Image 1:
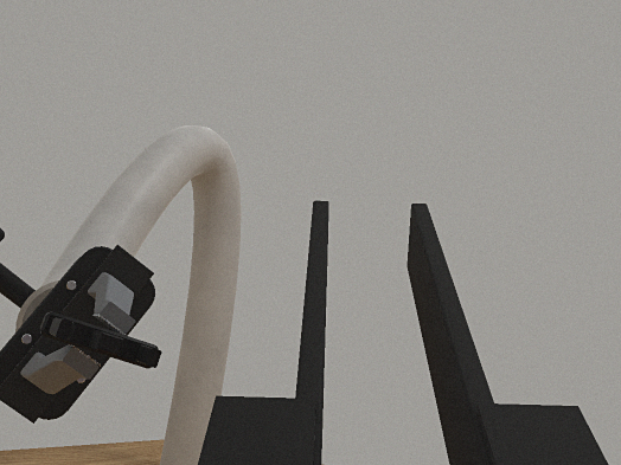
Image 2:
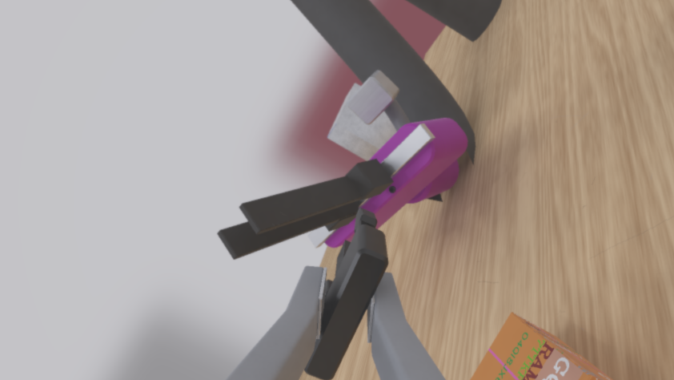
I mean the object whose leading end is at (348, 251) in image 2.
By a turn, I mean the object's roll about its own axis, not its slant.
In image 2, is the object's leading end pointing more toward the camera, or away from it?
Away
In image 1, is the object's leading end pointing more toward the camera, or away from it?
Toward
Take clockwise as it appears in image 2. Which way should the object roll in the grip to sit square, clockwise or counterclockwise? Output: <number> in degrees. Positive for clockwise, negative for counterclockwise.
-19
